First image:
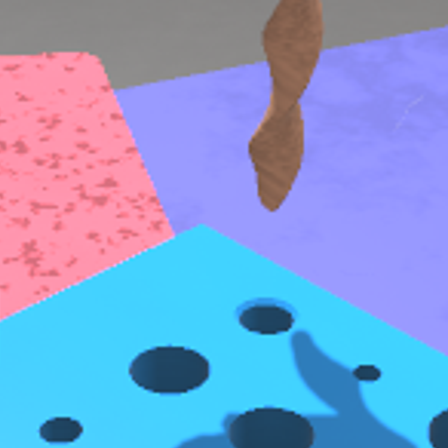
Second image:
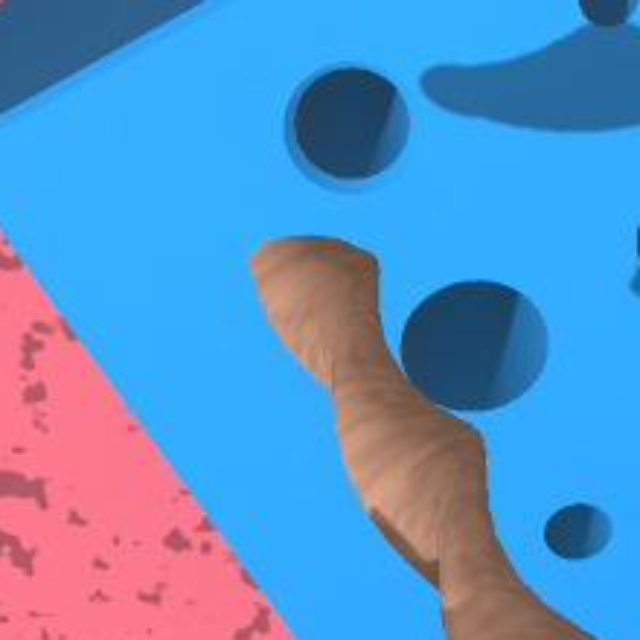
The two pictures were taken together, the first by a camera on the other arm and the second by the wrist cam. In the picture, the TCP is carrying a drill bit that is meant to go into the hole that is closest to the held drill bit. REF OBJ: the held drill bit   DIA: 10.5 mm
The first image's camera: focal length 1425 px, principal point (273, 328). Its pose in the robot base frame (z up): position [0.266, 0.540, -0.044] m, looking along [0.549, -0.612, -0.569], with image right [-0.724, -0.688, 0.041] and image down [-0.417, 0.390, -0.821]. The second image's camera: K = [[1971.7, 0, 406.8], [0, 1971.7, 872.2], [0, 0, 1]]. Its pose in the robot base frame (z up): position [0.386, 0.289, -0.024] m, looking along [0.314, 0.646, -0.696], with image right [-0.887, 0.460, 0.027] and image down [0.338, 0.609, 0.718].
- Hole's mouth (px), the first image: (266, 315)
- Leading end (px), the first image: (269, 192)
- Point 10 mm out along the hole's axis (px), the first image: (268, 273)
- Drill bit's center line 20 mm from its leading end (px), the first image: (280, 114)
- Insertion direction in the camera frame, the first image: [-0.04, 0.82, 0.57]
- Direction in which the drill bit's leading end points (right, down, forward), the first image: [-0.11, 0.63, 0.77]
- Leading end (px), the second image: (307, 260)
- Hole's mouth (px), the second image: (352, 129)
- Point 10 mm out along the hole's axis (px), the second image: (353, 179)
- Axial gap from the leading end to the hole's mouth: 26.0 mm
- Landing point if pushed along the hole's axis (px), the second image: (309, 121)
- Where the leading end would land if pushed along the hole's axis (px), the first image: (264, 304)
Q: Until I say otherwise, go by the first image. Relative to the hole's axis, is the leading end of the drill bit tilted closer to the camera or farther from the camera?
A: Farther
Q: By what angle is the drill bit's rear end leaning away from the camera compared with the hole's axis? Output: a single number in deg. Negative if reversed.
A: -16
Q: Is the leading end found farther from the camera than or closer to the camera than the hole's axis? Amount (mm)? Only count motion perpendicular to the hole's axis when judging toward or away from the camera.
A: 4.1 mm farther
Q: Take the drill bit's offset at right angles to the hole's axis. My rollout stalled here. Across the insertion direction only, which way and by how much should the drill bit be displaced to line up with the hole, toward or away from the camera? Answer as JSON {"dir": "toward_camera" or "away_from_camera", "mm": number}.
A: {"dir": "toward_camera", "mm": 4.1}
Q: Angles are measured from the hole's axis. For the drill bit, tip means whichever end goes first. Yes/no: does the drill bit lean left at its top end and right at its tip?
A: no
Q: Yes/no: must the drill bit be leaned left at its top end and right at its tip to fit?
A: yes
